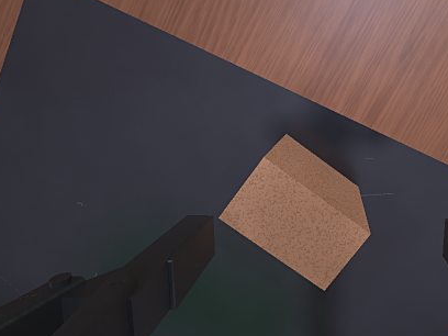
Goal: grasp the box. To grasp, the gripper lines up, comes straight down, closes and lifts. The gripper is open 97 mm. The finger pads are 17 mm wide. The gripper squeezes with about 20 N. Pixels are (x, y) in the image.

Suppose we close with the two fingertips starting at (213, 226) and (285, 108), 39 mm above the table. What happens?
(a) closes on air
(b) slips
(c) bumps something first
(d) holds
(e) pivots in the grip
d
